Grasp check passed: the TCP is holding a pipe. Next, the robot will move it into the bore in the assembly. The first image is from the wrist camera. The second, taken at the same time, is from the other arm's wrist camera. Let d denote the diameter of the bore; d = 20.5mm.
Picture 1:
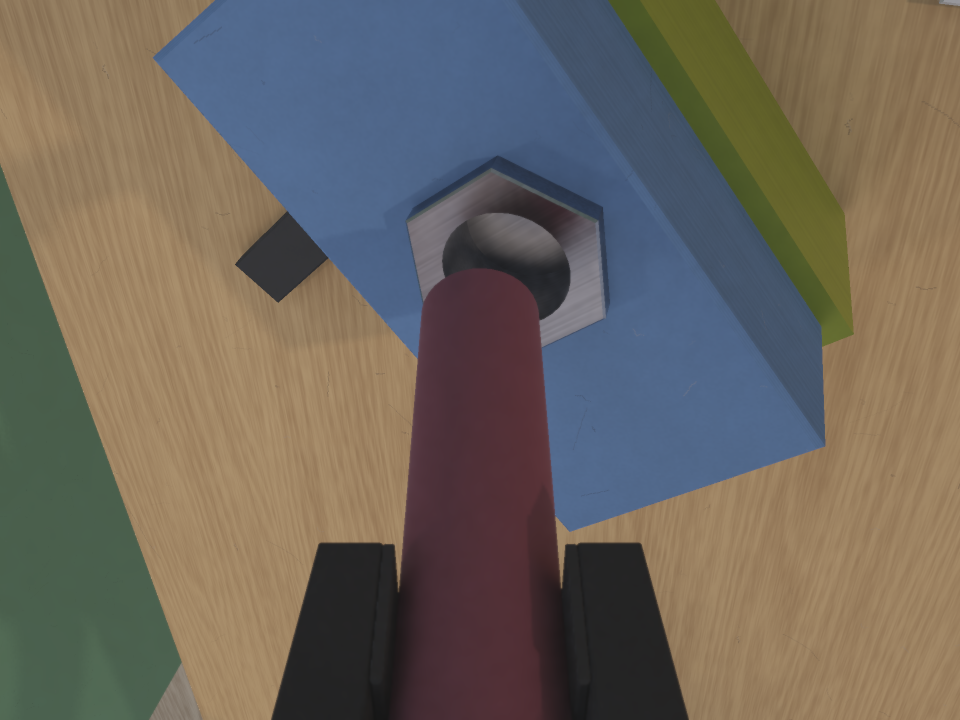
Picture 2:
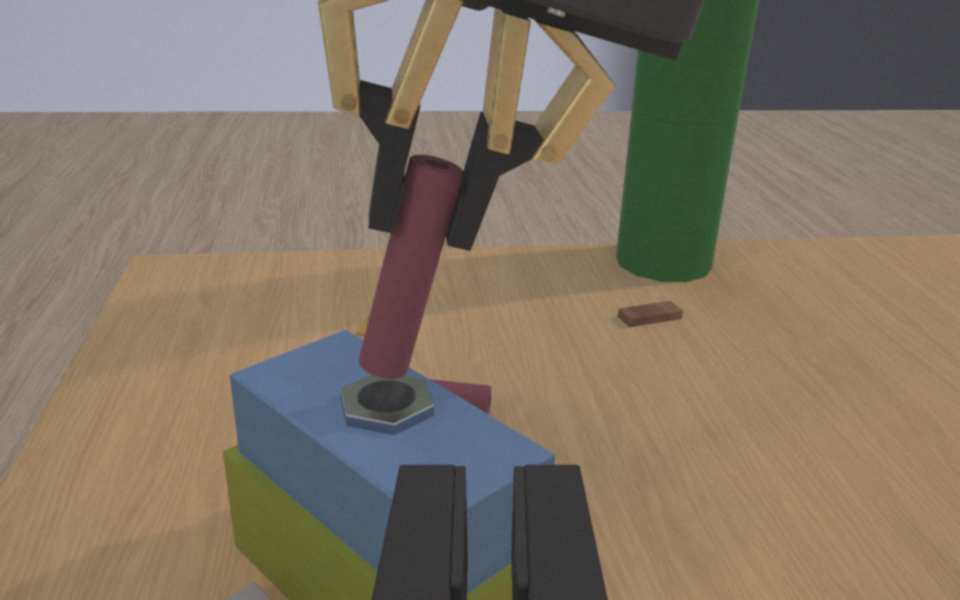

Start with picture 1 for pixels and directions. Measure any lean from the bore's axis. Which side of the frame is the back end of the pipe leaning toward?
Right
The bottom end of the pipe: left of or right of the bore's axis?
Left
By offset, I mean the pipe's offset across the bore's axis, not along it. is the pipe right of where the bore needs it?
no
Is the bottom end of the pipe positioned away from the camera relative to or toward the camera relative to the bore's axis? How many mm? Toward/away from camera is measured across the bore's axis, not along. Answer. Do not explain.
0.5 mm away
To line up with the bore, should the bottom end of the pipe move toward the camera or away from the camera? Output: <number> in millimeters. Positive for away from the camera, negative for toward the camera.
-0.5
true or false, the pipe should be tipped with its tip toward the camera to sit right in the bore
true
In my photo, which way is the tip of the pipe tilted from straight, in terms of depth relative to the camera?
Away from the camera
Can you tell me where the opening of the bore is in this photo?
(505, 271)
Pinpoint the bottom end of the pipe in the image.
(480, 317)
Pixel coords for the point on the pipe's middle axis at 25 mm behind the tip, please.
(480, 434)
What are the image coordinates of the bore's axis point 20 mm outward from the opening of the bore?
(473, 347)
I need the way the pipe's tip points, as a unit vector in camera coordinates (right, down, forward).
[0.00, -0.62, 0.79]
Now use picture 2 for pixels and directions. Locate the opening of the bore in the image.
(386, 395)
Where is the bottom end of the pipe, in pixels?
(383, 365)
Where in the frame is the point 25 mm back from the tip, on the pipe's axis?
(400, 300)
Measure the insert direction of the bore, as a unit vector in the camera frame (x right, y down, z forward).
[-0.03, 0.89, 0.45]
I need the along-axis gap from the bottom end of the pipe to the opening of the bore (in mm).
12.6
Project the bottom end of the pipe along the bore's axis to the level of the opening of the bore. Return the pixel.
(384, 396)
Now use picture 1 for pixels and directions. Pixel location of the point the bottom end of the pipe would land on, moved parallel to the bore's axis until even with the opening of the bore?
(499, 271)
